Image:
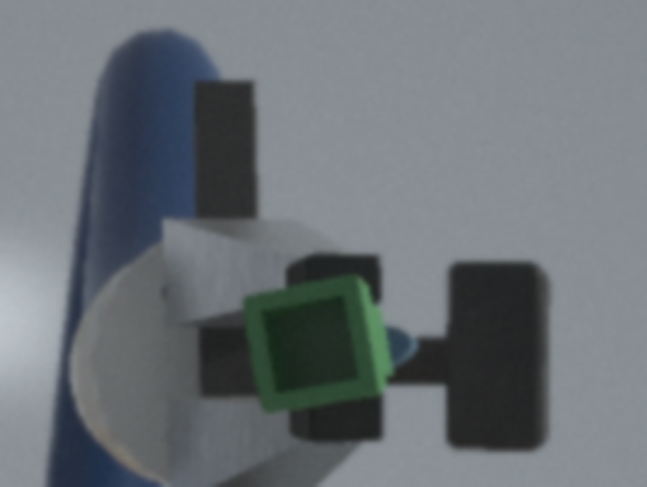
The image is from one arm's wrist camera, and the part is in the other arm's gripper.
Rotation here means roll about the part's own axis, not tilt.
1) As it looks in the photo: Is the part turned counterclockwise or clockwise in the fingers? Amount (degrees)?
Counterclockwise, 9.0°

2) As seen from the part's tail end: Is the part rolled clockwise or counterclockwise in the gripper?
Clockwise

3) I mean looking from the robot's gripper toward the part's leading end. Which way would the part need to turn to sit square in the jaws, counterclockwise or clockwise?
Counterclockwise
